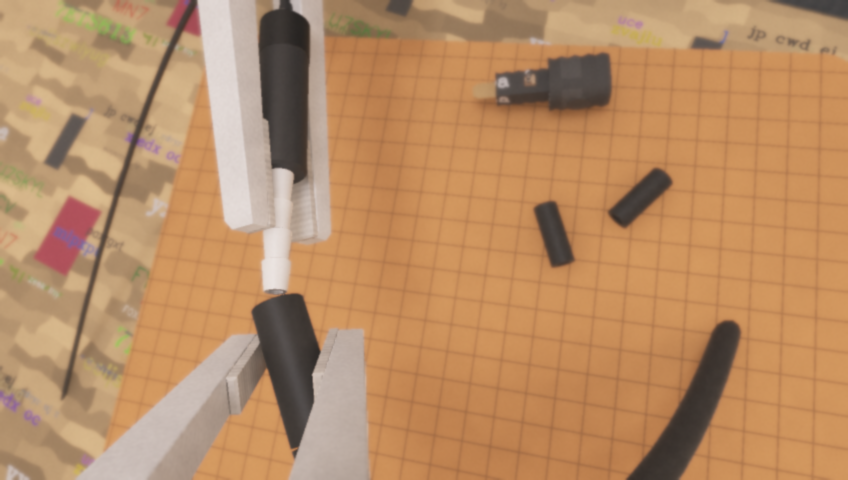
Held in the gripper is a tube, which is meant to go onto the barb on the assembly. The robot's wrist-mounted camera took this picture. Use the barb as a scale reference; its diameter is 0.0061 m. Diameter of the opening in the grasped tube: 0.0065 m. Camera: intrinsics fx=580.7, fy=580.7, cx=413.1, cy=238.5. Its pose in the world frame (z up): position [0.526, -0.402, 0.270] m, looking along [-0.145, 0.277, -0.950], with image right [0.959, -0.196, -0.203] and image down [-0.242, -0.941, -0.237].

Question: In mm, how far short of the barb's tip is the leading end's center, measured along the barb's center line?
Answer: 1.8 mm
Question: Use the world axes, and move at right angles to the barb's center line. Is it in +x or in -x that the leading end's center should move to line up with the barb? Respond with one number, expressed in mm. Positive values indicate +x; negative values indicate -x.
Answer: 0.7
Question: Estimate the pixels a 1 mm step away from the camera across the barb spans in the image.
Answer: 1.3
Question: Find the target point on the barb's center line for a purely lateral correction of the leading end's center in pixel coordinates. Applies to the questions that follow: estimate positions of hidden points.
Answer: (275, 300)
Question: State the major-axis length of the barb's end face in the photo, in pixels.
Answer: 23 px
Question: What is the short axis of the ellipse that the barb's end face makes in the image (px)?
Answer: 6 px
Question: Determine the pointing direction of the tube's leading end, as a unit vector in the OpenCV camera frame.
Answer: [-0.35, -0.89, 0.28]
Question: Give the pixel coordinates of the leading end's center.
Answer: (277, 303)
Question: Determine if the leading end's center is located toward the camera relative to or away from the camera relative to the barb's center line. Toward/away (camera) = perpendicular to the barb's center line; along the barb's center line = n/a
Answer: away
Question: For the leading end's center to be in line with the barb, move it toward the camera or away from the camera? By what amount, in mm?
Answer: toward, 2.4 mm
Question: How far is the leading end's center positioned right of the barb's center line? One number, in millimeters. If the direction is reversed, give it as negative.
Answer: 0.4
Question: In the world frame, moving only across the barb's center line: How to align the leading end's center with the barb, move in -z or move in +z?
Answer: +z
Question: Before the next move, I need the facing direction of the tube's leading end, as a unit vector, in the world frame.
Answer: [-0.16, 0.99, 0.01]
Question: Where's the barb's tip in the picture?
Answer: (275, 291)
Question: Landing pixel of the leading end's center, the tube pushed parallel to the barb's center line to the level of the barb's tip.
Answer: (277, 294)
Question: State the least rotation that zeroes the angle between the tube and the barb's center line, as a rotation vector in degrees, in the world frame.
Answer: [-7, -1, -17]
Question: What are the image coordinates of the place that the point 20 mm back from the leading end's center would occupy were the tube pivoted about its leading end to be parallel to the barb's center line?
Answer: (273, 401)
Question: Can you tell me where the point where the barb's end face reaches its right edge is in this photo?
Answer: (287, 292)
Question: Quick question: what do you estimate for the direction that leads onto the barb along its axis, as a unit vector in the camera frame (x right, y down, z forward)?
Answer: [-0.05, -0.94, 0.35]
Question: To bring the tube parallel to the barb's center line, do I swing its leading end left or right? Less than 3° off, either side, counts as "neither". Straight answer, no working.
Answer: right
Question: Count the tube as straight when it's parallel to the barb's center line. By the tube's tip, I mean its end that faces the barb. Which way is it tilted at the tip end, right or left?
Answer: left
